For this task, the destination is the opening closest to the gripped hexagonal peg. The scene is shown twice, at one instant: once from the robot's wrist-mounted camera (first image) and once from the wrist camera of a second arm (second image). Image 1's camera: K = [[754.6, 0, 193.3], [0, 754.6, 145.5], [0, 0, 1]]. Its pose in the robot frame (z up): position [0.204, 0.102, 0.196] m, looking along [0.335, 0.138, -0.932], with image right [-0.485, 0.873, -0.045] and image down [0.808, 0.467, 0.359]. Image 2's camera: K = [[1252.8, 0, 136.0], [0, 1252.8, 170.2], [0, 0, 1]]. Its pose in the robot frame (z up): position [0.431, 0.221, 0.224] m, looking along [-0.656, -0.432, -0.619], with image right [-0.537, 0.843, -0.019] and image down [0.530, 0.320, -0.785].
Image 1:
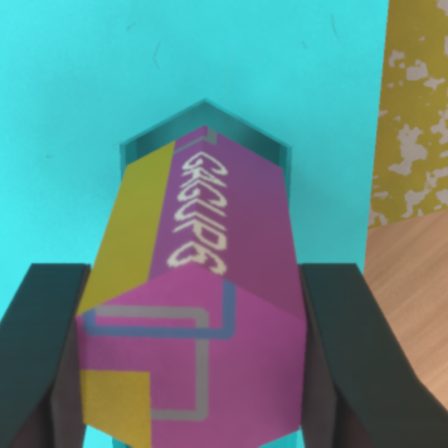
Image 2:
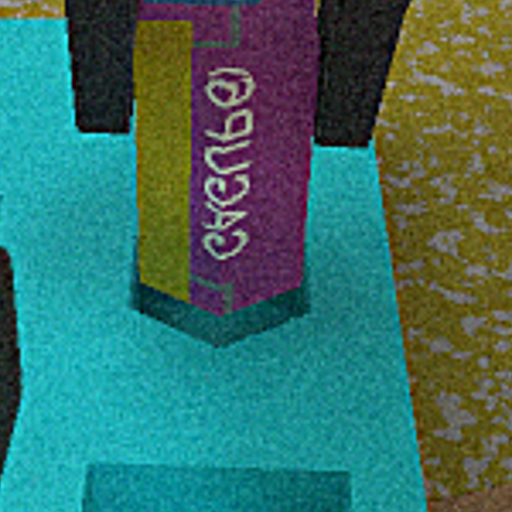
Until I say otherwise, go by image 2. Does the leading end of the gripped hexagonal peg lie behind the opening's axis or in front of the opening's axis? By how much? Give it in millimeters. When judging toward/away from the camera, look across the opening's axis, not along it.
in front, 0.8 mm

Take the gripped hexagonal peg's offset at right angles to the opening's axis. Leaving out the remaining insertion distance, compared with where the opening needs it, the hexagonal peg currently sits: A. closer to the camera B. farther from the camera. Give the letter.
A

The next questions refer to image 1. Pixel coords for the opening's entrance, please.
(205, 190)

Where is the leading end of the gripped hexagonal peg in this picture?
(204, 207)

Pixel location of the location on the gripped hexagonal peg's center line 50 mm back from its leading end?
(191, 357)

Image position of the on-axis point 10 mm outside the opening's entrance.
(203, 211)

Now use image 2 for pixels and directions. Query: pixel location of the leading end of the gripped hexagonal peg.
(220, 252)

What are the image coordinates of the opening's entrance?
(219, 274)

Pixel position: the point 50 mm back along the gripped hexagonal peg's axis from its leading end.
(225, 40)

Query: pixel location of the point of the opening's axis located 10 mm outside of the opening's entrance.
(220, 237)

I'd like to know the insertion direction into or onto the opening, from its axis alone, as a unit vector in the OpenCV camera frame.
[0.02, 0.79, 0.62]

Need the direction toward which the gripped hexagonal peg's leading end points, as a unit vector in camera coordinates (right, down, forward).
[0.02, 0.79, 0.62]

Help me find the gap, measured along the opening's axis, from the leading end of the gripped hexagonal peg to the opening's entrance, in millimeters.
6.7 mm

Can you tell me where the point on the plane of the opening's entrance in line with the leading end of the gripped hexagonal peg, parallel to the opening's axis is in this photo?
(219, 276)

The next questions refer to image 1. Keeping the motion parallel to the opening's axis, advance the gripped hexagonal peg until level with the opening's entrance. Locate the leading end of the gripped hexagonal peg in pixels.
(205, 194)
